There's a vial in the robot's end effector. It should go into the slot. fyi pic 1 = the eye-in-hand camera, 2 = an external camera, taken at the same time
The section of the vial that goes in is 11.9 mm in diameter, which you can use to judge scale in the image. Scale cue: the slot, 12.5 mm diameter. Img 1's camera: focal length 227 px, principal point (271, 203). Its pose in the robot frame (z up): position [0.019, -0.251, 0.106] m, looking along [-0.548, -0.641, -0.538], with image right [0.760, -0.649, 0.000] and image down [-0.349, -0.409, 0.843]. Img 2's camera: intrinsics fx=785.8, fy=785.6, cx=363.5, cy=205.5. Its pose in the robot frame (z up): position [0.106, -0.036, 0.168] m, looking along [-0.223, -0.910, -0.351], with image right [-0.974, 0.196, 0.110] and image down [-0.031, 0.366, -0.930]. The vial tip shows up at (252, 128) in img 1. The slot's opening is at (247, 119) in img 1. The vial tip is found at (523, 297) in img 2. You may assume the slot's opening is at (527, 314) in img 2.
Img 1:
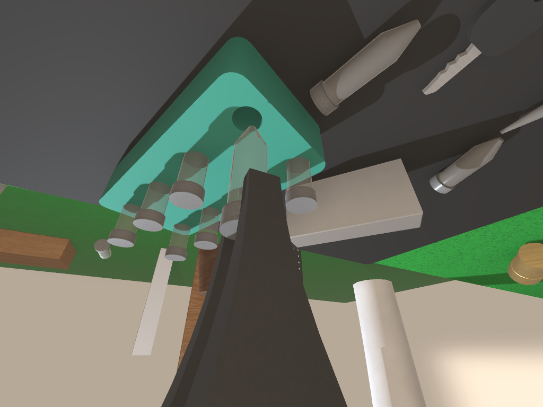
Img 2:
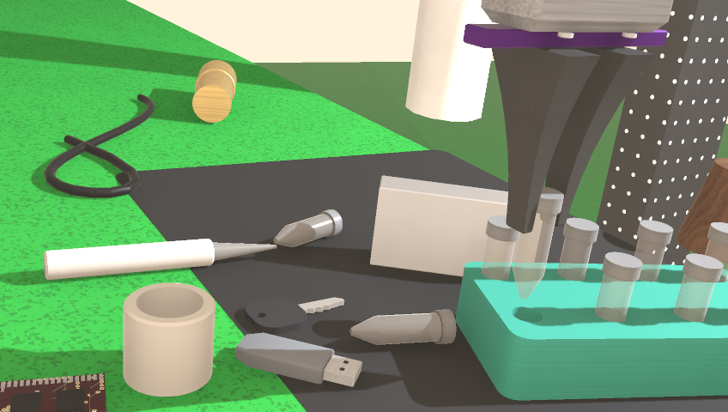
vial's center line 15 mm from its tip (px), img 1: (250, 157)
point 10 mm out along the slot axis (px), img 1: (245, 136)
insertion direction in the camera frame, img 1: [0.00, -0.84, 0.54]
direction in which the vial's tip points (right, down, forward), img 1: [0.00, -0.84, 0.54]
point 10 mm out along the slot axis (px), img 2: (531, 291)
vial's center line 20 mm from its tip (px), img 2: (532, 250)
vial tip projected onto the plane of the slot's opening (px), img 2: (519, 314)
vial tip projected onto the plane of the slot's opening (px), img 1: (252, 116)
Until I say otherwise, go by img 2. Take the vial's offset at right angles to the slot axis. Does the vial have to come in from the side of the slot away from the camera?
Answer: No
